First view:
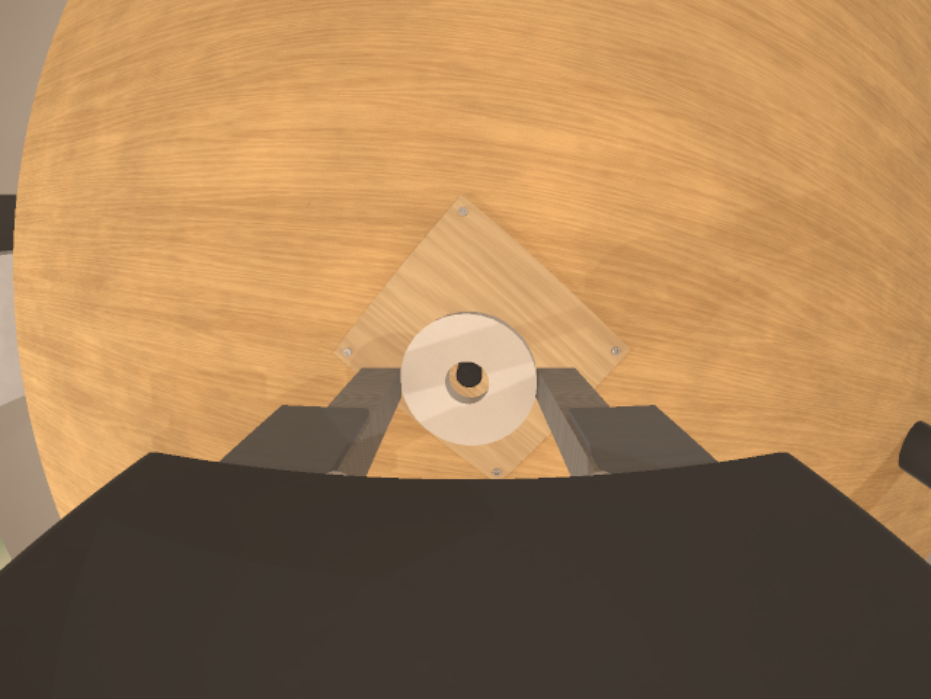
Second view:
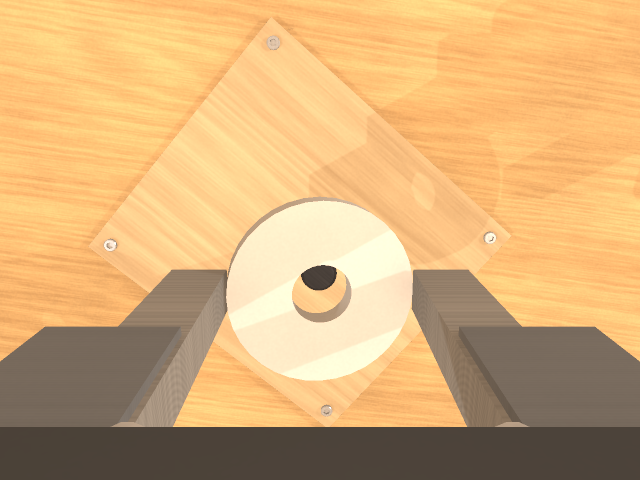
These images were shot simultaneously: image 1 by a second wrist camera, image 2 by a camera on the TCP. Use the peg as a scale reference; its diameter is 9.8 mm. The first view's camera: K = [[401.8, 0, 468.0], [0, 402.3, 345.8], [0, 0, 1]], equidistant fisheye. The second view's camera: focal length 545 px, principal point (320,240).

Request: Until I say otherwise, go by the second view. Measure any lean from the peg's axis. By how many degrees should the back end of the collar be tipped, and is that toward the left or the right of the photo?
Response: 7°, toward the left.
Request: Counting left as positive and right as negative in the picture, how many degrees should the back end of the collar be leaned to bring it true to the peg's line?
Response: 7°
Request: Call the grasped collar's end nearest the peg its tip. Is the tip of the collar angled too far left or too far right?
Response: Too far left
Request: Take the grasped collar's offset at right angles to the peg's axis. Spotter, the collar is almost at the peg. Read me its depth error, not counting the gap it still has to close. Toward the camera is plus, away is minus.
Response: -1 mm
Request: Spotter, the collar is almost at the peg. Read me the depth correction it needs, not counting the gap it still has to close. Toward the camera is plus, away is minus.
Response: +1 mm
